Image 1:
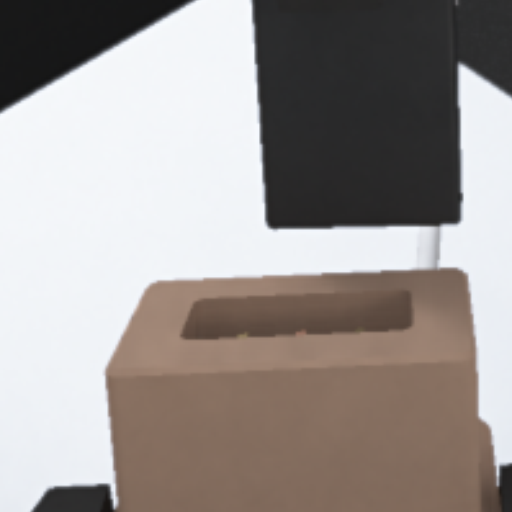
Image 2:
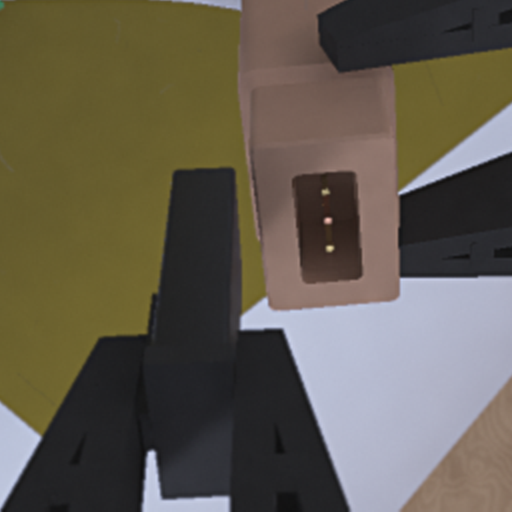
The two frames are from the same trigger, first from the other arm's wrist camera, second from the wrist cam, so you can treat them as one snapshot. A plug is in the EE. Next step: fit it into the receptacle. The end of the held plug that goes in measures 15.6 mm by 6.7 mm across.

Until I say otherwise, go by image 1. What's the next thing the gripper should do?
Twist the plug 3 degrees anticlockwise, as seen from its back end. Shift the plug 5.5 mm to the left and 12.7 mm toward the viewer. Then guide it straight in.
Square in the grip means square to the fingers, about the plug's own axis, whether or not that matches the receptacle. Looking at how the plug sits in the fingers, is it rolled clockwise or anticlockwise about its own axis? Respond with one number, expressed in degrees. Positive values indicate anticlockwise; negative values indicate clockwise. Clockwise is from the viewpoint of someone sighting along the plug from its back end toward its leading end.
0
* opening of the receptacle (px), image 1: [299, 313]
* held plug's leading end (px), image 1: [366, 214]
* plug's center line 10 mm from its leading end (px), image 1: [361, 95]
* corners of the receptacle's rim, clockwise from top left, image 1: [194, 298], [412, 289], [412, 330], [178, 340]
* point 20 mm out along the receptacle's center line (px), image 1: [283, 42]
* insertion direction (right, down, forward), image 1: [0.03, 0.98, 0.22]
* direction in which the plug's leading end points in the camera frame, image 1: [0.03, 0.98, 0.22]
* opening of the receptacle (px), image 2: [328, 229]
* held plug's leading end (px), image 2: [208, 223]
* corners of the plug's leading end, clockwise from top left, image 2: [172, 167], [235, 165], [242, 275], [183, 278]
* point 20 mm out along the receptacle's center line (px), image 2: [340, 363]
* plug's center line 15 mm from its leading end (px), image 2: [201, 324]
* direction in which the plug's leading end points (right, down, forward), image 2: [-0.06, -0.49, 0.87]
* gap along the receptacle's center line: 2.7 mm
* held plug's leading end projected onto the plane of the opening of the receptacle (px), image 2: [209, 208]
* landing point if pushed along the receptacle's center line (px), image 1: [368, 246]
